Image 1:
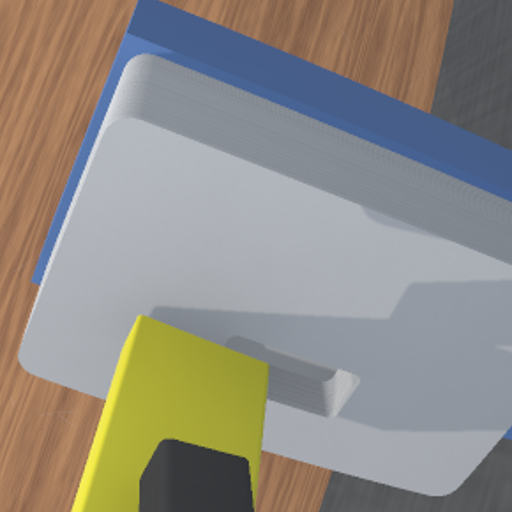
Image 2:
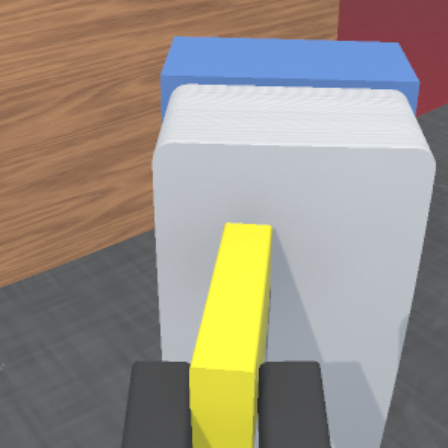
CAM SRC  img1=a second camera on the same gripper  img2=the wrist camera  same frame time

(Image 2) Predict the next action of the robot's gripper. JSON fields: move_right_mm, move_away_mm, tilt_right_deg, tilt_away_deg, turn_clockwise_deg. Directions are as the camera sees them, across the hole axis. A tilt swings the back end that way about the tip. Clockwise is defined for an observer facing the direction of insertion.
{"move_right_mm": -0.6, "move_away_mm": 18.7, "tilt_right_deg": 4, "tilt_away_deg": 4, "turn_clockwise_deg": 1}
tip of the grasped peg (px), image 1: x=195, y=358
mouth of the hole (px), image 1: x=284, y=378
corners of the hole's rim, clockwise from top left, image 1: x=231, y=333, x=363, y=377, x=333, y=419, x=204, y=379
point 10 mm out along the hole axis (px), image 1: x=287, y=414
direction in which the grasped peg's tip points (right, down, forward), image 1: [0.16, -0.47, 0.87]
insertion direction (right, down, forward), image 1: [0.06, -0.44, 0.90]
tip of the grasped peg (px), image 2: x=247, y=275
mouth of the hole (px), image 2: x=242, y=327
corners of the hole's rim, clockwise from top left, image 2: x=216, y=281, x=271, y=282, x=266, y=369, x=216, y=367
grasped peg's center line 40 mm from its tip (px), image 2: x=226, y=398
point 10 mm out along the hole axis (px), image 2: x=241, y=356
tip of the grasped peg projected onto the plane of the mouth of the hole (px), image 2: x=247, y=265
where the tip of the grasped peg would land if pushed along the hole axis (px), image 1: x=196, y=346
